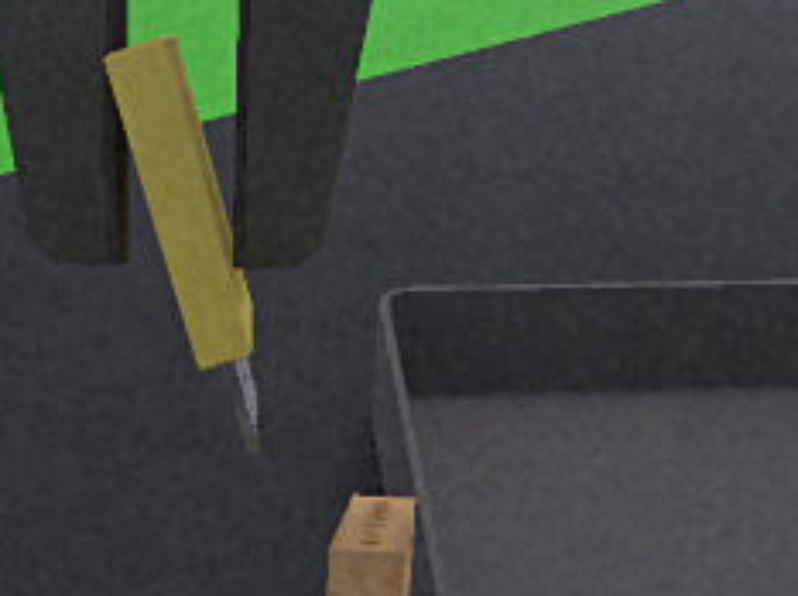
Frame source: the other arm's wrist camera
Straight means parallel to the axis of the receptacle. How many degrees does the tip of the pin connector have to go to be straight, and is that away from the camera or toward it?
8°, toward the camera
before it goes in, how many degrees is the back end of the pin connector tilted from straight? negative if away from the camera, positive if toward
+8°
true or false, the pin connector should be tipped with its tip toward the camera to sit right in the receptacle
true
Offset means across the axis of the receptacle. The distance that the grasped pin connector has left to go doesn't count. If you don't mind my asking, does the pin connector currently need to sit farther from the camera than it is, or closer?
farther
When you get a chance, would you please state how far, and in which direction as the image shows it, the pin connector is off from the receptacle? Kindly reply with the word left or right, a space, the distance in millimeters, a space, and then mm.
left 11.9 mm
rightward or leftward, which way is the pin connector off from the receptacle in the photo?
leftward
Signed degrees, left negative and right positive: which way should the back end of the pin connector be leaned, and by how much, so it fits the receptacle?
+17°
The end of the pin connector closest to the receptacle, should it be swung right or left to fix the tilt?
It should be swung left.
